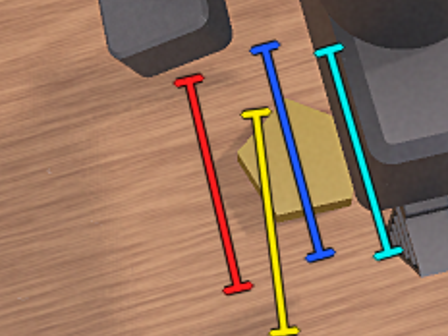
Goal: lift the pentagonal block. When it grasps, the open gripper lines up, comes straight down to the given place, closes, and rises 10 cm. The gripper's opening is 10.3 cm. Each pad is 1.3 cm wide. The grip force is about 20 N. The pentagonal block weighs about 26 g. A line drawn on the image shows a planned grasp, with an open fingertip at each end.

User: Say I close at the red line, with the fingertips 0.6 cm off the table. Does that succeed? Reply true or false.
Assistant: false
